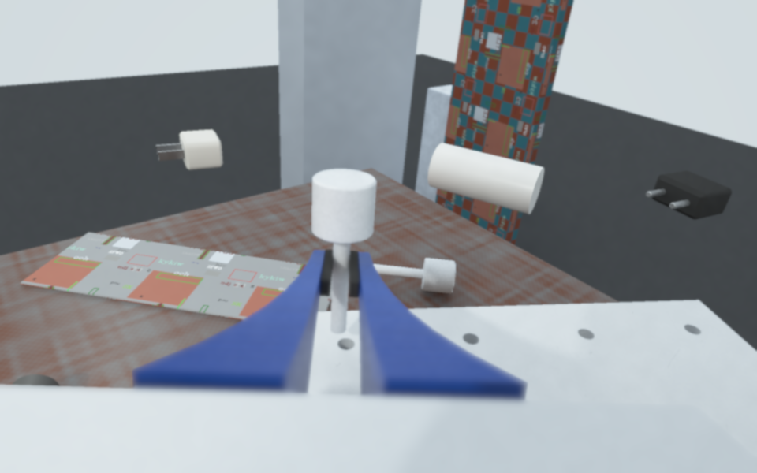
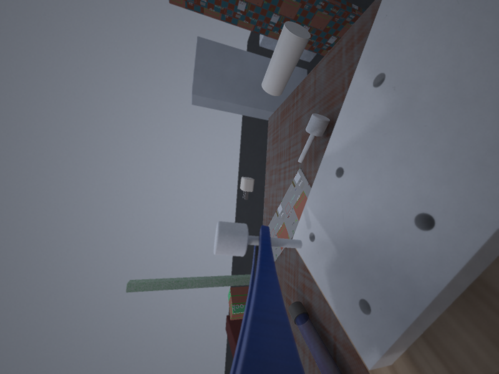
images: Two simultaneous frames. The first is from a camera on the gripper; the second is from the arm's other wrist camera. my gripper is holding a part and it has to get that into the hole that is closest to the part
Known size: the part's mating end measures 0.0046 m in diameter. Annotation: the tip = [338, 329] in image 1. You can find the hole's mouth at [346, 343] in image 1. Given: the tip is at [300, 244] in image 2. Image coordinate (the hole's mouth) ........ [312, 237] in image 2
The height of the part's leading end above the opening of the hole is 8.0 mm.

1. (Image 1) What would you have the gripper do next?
Swing the part's back end 5° to the near side, pivoting on its tip. Move the part 3 mm right and 3 mm to the far side. Then guide it straight in.
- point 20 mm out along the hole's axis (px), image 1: [349, 290]
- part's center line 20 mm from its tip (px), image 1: [340, 268]
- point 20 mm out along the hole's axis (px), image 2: [279, 236]
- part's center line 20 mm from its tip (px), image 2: [265, 241]
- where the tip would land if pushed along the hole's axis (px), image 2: [312, 244]
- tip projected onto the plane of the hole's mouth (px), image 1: [337, 350]

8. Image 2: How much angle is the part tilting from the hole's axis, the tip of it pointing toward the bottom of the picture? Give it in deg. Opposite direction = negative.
4
